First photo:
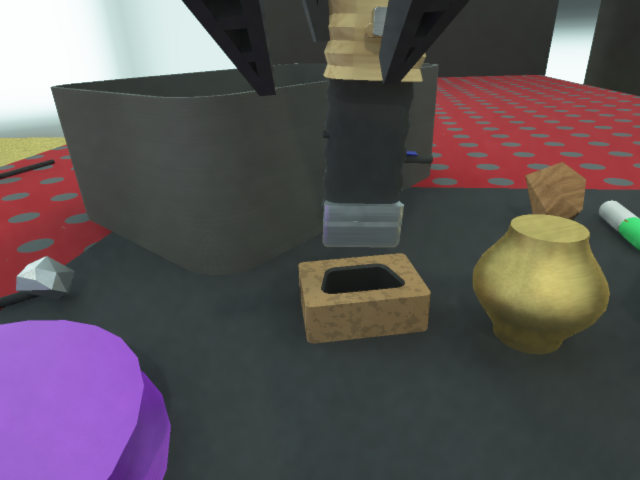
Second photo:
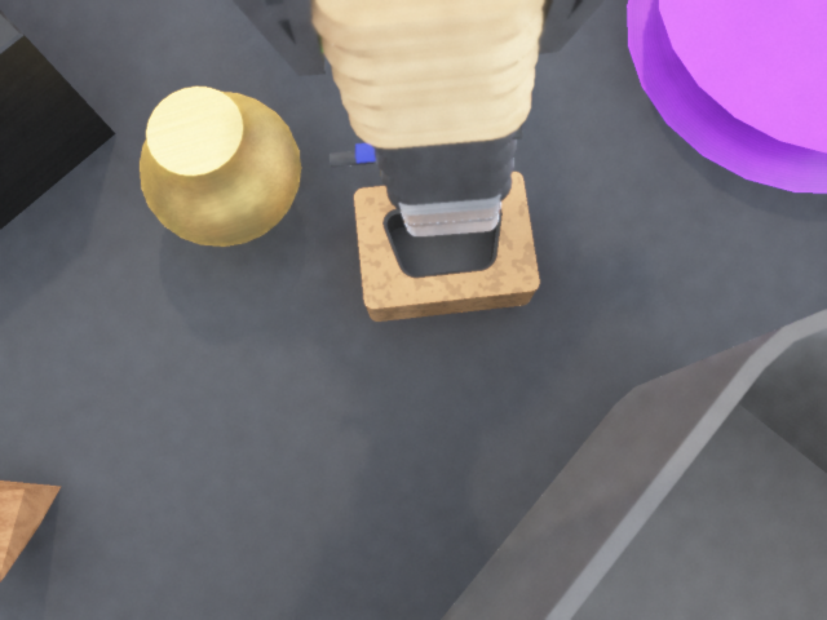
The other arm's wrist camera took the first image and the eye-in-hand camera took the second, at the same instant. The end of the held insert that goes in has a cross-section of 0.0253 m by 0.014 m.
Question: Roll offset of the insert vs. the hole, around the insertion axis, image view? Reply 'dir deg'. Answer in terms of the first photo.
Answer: cw 3
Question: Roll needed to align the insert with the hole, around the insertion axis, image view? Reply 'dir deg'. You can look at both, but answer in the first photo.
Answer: ccw 3
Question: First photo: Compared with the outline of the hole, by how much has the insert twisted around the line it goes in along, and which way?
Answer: Clockwise, 3°.
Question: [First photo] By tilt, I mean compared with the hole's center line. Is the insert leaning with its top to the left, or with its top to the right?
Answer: Top to the right
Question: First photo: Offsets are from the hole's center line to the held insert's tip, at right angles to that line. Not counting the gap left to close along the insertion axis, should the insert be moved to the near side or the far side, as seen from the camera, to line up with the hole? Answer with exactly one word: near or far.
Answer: far
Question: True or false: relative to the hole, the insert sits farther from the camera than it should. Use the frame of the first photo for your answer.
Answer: False
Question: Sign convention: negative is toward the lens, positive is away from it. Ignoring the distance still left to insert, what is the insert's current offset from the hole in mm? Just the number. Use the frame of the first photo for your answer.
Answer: -2
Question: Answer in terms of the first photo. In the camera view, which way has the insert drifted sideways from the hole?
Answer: To the left
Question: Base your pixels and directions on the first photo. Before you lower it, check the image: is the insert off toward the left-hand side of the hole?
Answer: Yes
